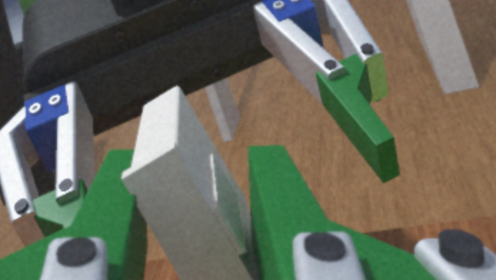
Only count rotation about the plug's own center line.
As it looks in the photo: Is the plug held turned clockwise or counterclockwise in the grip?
Counterclockwise

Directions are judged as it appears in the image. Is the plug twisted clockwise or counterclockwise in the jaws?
Counterclockwise
